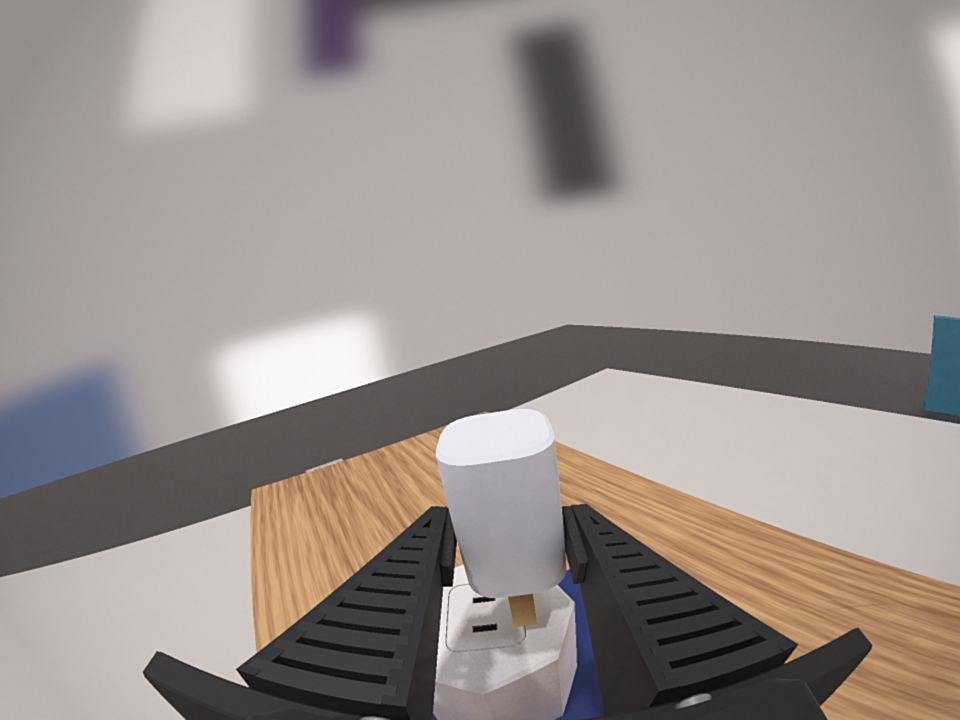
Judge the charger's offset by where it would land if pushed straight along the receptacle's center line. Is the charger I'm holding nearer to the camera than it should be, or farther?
It's nearer than it should be.
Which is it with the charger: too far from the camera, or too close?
Too close to the camera, 9.2 mm.
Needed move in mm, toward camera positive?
-9.2 mm
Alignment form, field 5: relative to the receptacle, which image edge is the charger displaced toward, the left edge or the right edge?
Right edge
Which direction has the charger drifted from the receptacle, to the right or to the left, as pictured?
It has drifted to the right.
